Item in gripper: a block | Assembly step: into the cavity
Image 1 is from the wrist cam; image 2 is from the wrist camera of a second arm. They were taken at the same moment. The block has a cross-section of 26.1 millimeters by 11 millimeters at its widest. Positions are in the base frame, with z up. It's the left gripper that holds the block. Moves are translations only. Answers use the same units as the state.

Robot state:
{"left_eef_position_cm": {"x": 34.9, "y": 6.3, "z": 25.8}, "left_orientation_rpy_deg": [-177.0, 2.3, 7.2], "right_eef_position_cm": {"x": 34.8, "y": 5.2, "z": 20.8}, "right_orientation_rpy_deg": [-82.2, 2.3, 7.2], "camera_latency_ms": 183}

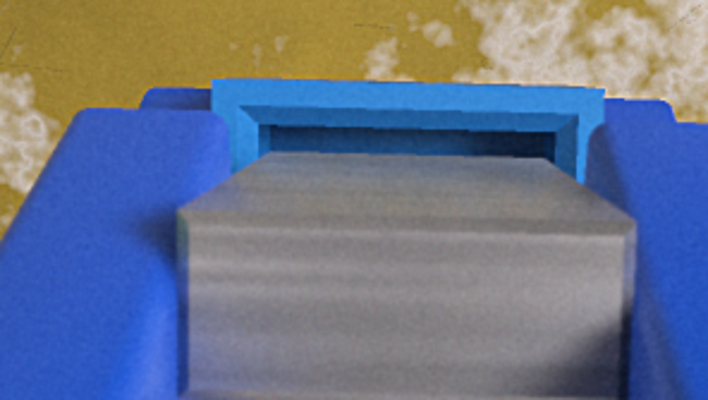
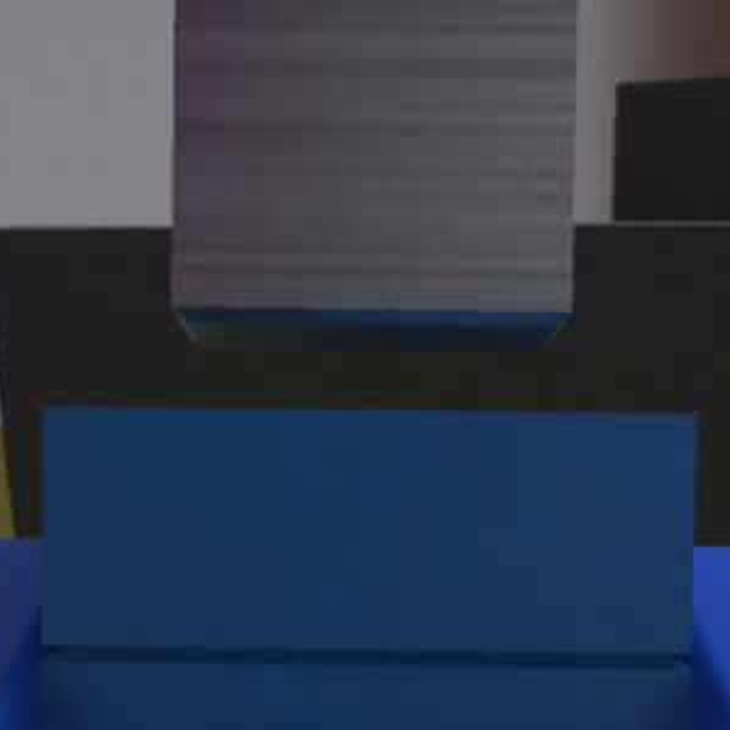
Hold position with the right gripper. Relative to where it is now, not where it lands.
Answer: {"x": 0.0, "y": 0.0, "z": 0.0}
